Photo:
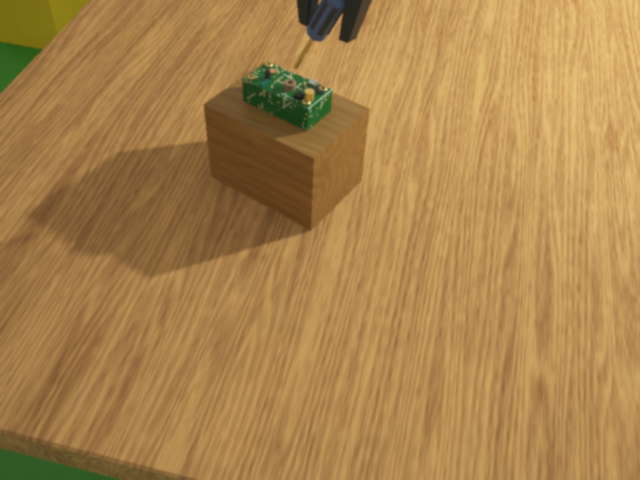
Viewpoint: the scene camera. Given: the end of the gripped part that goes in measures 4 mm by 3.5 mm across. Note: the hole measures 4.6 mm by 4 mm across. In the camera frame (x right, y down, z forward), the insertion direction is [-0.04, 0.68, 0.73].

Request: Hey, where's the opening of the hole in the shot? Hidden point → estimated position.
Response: (289, 82)
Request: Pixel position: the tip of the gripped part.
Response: (295, 67)
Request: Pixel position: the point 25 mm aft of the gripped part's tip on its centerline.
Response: (307, 46)
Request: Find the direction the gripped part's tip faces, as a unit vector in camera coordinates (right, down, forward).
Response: [-0.40, 0.41, 0.82]
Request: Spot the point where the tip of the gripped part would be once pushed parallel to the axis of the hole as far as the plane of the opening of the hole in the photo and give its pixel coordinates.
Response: (295, 80)
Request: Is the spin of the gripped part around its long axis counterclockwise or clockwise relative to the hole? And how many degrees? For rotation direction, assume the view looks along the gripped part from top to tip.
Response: Unclear from this view: somewhere between 26° clockwise and 53° counterclockwise. A closer look or another angle would help.
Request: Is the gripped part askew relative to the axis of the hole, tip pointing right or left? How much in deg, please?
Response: left, 21°
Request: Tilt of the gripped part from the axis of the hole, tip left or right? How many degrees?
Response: left, 21°
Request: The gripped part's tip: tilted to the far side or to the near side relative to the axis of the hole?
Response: far side
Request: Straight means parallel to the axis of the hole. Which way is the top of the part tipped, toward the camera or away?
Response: toward
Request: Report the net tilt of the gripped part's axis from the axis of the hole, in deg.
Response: 26°
